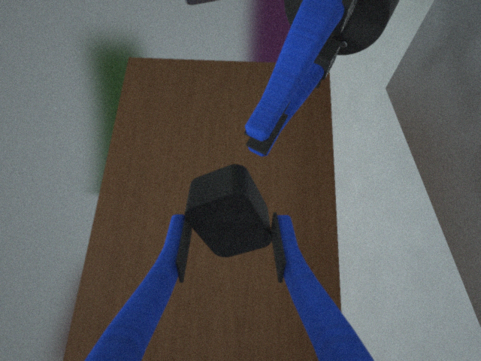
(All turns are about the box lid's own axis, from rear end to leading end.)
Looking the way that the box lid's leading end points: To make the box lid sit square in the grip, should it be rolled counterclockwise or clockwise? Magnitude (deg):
Clockwise, 25 deg
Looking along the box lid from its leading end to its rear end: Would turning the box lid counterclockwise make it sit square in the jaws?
Yes
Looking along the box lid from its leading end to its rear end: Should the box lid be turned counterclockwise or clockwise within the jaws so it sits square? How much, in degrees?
Counterclockwise, 25 deg
